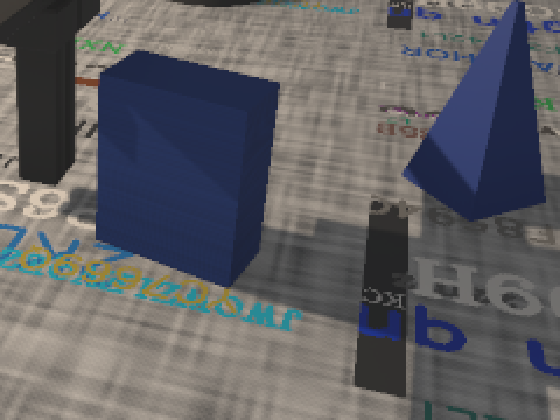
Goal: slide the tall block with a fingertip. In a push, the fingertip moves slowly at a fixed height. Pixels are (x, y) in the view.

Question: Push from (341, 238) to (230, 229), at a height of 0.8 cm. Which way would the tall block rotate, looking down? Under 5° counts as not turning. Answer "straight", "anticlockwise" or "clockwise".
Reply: straight
